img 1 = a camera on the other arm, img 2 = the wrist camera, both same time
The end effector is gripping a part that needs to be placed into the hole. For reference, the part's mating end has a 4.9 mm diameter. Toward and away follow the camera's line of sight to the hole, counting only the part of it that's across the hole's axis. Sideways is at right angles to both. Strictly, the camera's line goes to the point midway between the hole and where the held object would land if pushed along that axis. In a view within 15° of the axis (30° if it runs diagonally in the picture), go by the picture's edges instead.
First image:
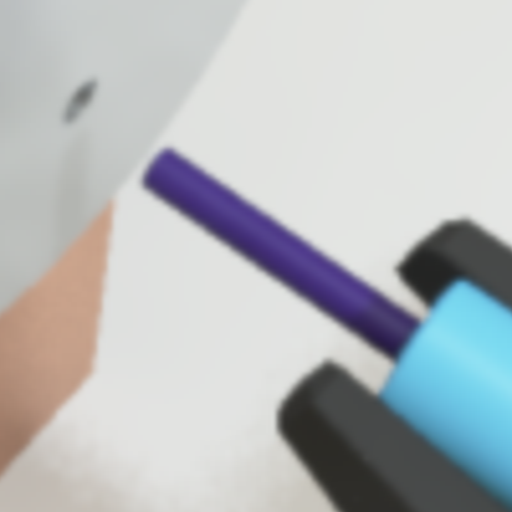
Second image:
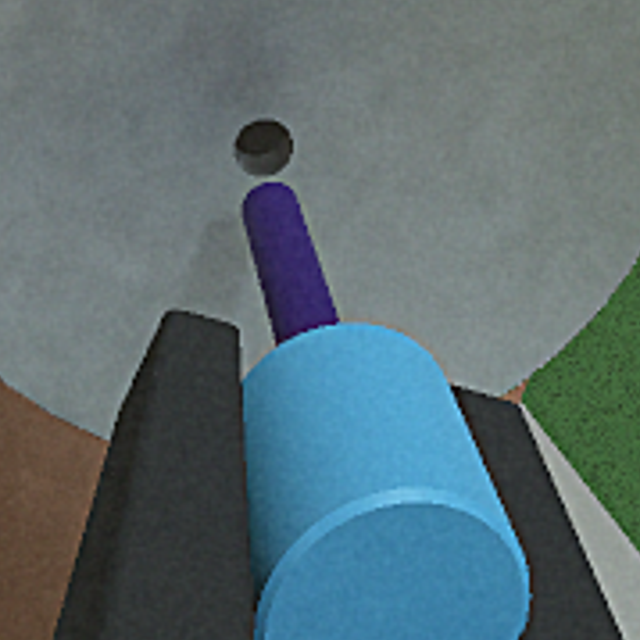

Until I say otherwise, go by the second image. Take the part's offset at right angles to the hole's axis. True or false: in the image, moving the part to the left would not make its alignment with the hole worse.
False

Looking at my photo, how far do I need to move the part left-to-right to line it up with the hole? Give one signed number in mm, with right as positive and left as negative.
+1.0 mm

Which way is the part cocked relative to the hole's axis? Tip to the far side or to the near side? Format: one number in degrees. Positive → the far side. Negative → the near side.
-5

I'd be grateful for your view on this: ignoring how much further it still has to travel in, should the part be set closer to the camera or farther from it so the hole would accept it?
closer

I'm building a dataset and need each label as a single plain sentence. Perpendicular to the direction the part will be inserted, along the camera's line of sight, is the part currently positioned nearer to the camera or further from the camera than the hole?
It is positioned further from the camera.

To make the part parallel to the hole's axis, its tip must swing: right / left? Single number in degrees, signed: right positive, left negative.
0
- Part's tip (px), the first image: [153, 165]
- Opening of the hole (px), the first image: [79, 101]
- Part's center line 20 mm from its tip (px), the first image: [323, 283]
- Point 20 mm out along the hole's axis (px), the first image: [241, 218]
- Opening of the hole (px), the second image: [263, 148]
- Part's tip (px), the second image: [269, 206]
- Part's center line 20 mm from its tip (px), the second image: [309, 339]
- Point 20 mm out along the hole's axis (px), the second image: [293, 241]
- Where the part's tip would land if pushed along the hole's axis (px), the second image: [257, 164]
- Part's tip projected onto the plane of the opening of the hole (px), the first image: [78, 111]

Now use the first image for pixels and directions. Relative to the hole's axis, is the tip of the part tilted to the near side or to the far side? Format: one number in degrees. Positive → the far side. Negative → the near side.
-5

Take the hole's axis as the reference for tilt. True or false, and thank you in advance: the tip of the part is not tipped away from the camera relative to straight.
True
